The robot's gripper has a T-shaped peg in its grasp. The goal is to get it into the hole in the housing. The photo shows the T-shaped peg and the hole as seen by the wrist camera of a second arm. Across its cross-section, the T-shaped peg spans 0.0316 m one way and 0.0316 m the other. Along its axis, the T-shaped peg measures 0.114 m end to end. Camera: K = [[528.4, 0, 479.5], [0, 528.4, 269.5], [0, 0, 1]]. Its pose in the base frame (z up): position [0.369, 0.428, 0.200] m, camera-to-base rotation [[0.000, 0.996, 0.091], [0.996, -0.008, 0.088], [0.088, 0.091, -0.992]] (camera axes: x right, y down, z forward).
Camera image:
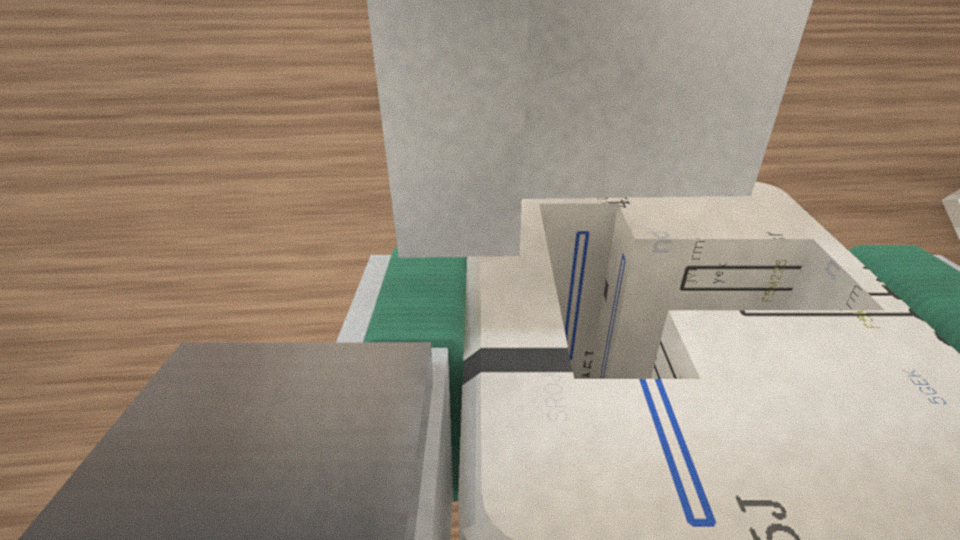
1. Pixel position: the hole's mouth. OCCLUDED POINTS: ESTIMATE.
(699, 271)
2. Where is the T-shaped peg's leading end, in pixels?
(571, 169)
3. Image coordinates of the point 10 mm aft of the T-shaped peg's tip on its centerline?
(580, 69)
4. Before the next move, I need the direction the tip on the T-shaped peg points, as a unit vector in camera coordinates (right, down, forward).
[0.01, 0.81, 0.58]
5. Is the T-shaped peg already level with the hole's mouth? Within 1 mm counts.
no
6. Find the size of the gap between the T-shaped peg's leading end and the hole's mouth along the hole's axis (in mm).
11.6
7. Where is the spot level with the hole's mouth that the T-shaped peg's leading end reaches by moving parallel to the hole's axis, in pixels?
(561, 263)
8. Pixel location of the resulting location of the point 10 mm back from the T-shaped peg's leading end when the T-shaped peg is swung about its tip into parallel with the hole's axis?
(581, 68)
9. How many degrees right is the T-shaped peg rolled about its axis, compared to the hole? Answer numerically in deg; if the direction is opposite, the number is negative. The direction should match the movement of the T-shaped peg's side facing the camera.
0
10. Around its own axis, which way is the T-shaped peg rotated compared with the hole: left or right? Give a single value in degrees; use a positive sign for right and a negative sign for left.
0
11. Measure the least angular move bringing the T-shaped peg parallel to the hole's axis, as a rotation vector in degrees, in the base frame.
[0, -1, -1]
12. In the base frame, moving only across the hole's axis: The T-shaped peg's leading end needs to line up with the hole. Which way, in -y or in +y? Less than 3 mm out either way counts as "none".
+y
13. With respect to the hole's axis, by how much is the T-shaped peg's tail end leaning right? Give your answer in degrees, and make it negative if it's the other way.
0
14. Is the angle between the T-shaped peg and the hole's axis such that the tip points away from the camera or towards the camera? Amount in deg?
1 degree away
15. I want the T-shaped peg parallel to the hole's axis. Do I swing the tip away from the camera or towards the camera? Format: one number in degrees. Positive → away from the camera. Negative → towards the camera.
-1
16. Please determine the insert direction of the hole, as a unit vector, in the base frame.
[0.87, 0.04, -0.49]
